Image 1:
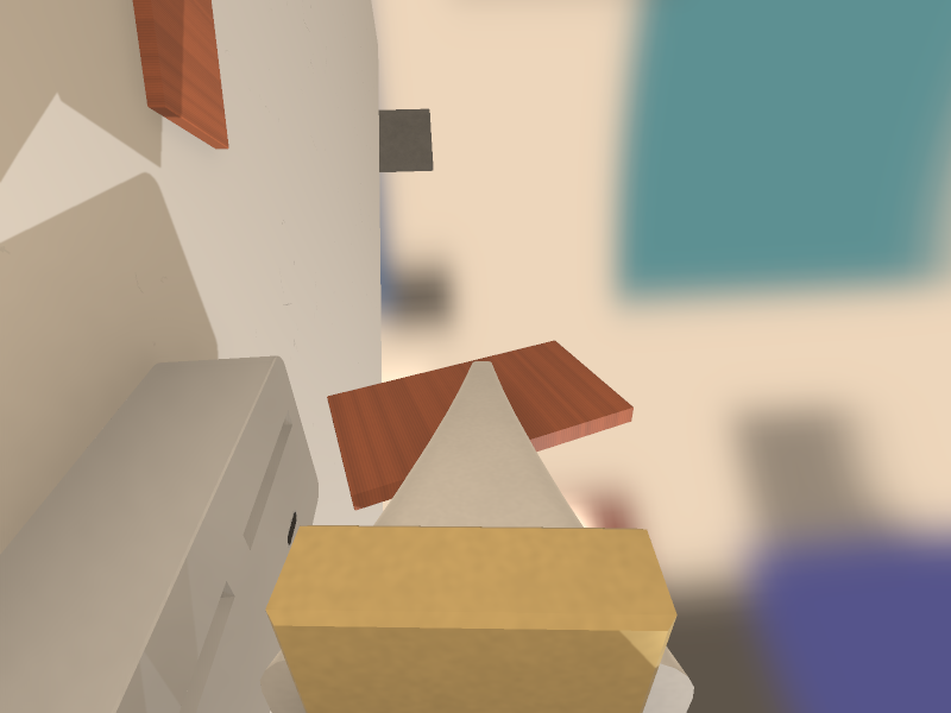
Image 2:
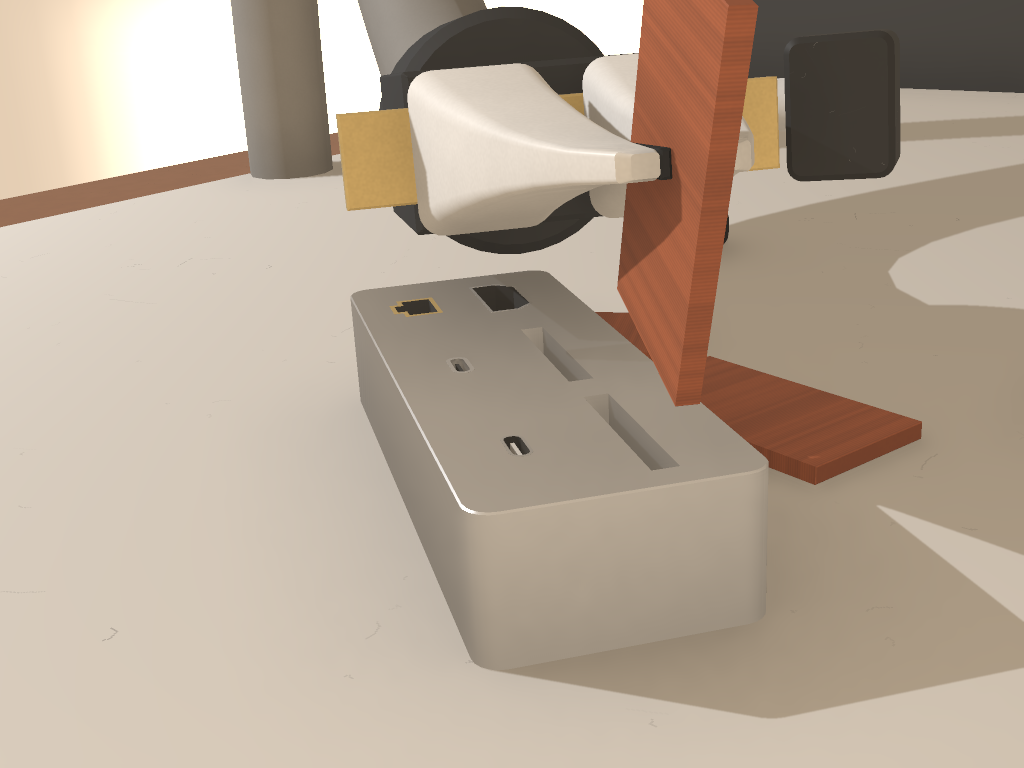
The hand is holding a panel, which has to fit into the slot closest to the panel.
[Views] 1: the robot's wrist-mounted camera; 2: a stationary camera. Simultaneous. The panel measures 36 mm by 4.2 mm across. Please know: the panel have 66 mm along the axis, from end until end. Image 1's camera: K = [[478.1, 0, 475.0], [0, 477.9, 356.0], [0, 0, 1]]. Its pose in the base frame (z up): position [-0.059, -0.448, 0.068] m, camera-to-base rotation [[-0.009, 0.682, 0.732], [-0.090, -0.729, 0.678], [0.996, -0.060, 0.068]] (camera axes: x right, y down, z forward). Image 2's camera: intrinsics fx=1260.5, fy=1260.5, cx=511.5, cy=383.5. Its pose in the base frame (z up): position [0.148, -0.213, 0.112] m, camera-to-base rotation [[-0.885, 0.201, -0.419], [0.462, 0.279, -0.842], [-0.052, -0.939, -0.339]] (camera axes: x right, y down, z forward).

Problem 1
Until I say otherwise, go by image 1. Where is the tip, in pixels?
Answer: x=338, y=446
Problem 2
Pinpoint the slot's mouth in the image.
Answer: x=271, y=471
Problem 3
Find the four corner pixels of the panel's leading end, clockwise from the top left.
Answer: x=326, y=396, x=329, y=409, x=354, y=510, x=350, y=495
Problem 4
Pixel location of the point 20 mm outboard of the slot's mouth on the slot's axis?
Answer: x=361, y=464
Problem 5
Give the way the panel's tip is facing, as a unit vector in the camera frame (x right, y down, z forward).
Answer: [-0.93, 0.23, -0.31]
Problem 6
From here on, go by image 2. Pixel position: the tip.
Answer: x=655, y=343
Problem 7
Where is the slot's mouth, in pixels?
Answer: x=628, y=428
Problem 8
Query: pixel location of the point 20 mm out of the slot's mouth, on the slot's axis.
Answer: x=625, y=321
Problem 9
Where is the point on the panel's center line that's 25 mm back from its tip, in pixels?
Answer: x=670, y=216
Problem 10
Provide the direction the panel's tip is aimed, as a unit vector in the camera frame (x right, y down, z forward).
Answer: [-0.03, 0.80, 0.59]
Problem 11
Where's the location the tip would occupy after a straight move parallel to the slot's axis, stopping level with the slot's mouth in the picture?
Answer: x=656, y=427
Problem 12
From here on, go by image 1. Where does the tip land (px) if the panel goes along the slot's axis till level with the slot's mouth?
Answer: x=267, y=451
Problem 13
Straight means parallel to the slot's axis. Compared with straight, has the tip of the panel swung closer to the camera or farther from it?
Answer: closer
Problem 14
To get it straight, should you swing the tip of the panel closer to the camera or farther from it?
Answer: farther
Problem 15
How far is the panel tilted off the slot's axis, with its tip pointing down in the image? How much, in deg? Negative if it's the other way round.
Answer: 12
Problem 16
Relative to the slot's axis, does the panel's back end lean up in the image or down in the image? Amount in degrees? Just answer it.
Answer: 12° up
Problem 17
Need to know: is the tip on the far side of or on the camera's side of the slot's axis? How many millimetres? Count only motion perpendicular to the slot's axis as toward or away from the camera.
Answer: 2.7 mm to the camera's side
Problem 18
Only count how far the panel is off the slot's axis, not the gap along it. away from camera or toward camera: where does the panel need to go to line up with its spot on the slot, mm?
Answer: away from camera, 2.7 mm
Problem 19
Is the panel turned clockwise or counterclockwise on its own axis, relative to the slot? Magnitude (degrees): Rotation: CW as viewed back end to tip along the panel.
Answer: 3° clockwise
